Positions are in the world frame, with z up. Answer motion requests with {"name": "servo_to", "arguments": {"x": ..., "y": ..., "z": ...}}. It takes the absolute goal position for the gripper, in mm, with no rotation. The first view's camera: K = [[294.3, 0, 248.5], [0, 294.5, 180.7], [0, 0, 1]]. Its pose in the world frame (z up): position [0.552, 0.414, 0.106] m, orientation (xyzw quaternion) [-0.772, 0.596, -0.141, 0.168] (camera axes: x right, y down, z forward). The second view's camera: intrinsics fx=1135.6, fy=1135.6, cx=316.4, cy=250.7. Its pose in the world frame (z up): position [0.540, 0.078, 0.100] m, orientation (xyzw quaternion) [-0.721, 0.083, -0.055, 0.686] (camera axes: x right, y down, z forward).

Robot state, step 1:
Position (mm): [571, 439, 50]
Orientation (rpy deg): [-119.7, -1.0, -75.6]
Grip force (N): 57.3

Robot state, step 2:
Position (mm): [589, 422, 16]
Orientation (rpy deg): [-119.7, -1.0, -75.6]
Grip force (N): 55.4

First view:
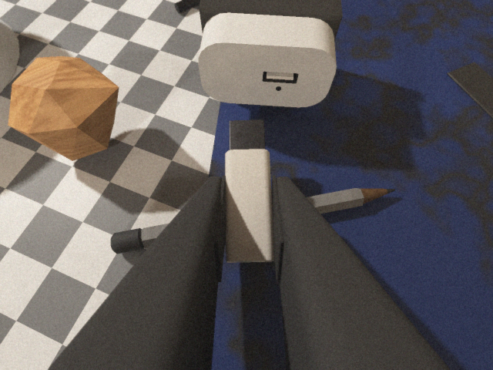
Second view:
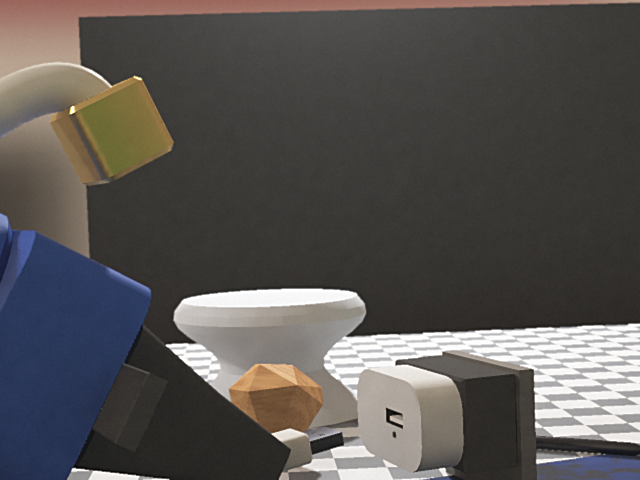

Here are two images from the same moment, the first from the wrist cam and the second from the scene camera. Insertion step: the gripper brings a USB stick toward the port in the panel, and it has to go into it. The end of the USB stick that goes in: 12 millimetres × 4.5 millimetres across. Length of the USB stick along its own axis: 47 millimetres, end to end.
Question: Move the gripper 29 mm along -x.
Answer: {"name": "servo_to", "arguments": {"x": 560, "y": 422, "z": 16}}
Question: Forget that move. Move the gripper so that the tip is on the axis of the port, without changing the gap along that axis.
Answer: {"name": "servo_to", "arguments": {"x": 591, "y": 411, "z": 22}}
